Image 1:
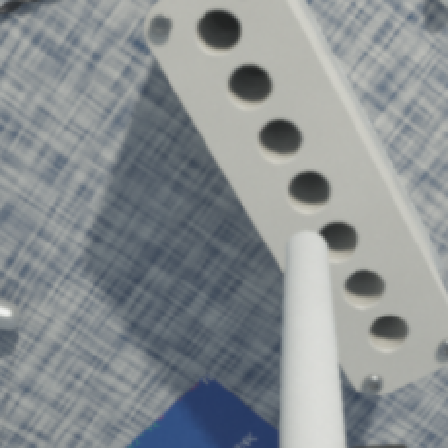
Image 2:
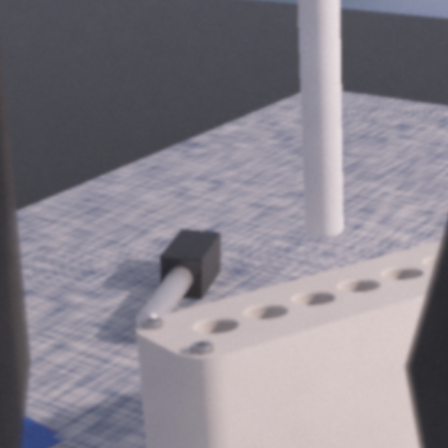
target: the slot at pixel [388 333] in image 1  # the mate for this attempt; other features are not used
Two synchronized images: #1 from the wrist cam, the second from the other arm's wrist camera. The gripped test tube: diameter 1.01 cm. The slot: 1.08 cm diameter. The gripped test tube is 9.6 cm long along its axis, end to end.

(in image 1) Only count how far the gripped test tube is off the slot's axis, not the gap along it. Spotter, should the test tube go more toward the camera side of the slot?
No
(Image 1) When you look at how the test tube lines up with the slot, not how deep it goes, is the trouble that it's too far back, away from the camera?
No
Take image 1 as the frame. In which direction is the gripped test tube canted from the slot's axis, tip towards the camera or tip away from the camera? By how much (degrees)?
away, 0.3°
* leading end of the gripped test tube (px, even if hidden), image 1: [306, 249]
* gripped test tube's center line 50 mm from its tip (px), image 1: [309, 355]
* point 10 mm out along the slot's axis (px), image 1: [393, 351]
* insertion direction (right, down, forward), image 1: [-0.03, -0.35, 0.94]
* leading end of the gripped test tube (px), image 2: [324, 232]
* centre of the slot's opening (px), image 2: [216, 325]
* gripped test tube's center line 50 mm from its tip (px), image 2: [319, 38]
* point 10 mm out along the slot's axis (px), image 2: [213, 288]
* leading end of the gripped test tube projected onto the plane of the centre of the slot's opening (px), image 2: [325, 287]
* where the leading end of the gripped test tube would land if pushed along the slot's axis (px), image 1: [305, 225]
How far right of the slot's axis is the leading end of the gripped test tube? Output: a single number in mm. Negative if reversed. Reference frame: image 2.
28.9
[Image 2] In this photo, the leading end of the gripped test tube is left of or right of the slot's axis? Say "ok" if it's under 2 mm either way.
right
